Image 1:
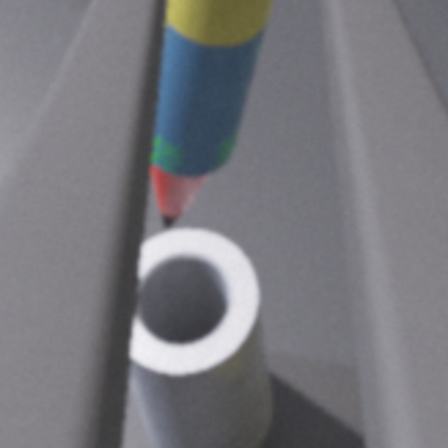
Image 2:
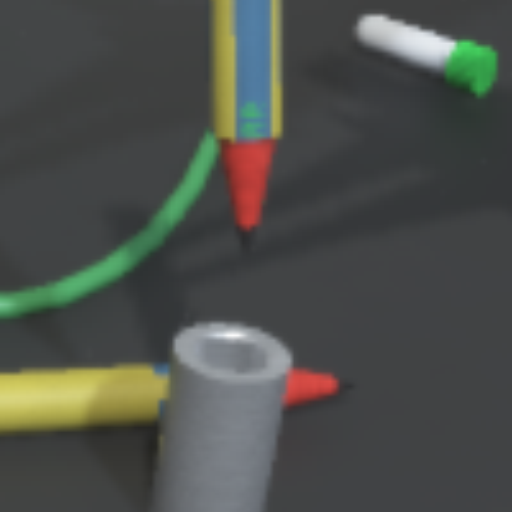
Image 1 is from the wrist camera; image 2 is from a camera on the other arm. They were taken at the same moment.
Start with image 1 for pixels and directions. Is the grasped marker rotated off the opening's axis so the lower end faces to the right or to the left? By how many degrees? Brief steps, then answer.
Lower end at (167, 225)
50 mm back along its center line: (211, 15)
If it were straight, that would be at (120, 17)
The difference has a component of 89.2 px to the right
At about 8.03 px/mm, that's 89.2 / 8.03 = 11.1 mm
Its rear end leans asin(11.1 / 50) = 13° that way, so its lower end points to the left
So: Left, 13 degrees
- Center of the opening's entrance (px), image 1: (183, 297)
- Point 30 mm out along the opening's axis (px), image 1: (161, 200)
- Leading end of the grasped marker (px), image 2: (247, 254)
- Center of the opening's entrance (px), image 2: (232, 352)
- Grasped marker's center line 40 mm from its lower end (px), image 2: (244, 51)
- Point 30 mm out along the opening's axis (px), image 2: (254, 217)
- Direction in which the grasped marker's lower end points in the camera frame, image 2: [0.03, 0.91, 0.41]
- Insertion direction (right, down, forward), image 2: [-0.11, 0.82, 0.56]
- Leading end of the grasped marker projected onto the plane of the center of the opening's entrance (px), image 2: (230, 352)
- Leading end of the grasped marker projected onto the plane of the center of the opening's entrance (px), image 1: (183, 295)
